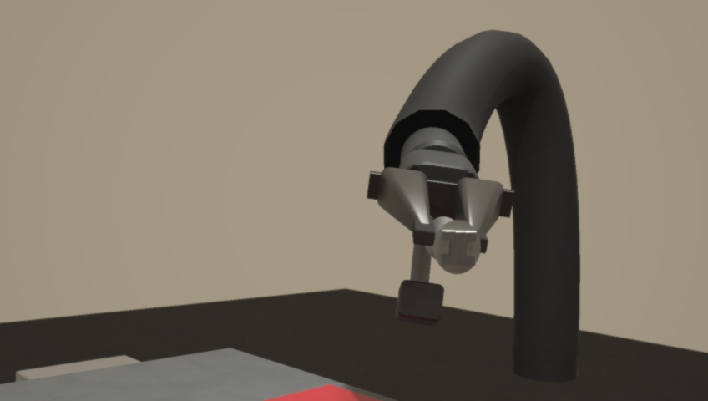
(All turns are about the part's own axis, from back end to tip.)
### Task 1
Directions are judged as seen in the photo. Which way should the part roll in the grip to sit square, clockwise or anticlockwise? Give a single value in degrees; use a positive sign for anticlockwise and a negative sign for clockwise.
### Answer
-5
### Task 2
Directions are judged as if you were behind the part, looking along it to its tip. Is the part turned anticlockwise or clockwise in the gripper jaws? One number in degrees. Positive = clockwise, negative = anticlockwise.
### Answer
5
